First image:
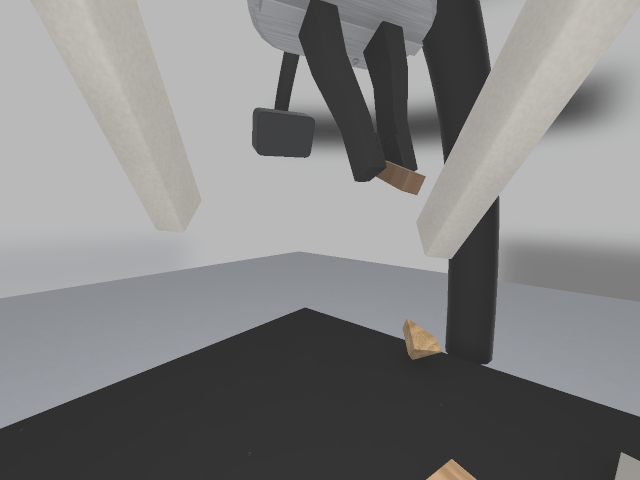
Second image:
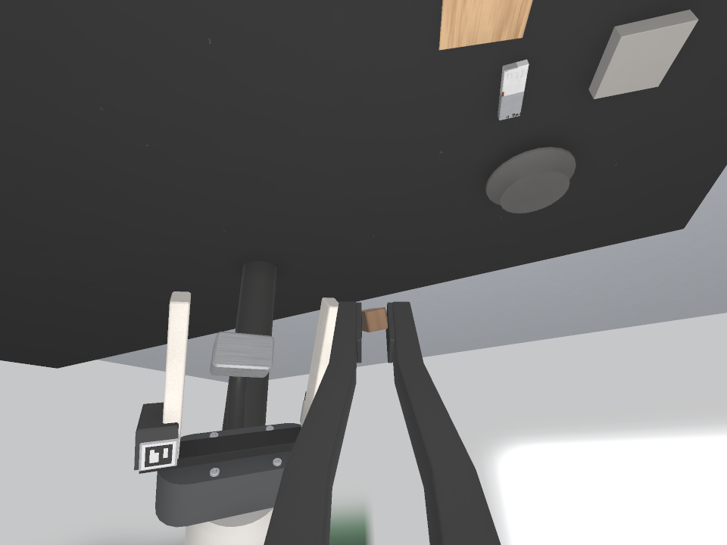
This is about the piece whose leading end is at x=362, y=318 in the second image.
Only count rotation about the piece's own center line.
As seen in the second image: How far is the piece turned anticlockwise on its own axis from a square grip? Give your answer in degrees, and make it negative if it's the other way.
11
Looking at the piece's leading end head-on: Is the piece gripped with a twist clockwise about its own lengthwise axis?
yes
